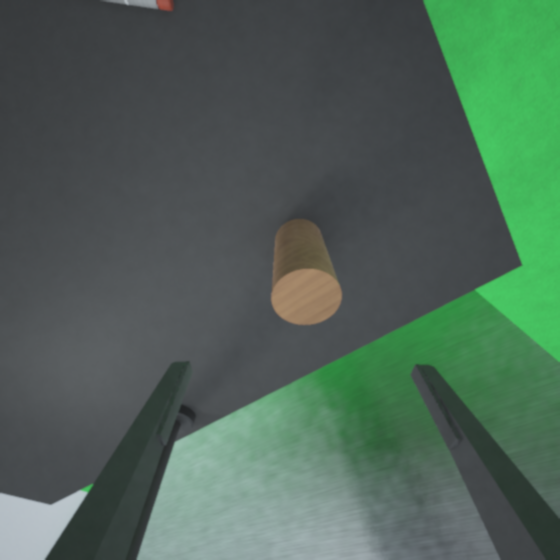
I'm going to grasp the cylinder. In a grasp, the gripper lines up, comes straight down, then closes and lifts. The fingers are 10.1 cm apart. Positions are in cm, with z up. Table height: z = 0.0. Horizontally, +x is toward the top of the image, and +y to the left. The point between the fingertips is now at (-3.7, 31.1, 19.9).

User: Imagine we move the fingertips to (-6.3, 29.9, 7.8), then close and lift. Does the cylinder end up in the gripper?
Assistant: Yes.

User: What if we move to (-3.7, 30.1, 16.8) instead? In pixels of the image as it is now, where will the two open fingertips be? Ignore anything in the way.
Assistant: (225, 320) and (404, 322)

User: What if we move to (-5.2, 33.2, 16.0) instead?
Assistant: (182, 329) and (342, 331)

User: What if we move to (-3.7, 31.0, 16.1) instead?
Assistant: (212, 312) and (383, 314)
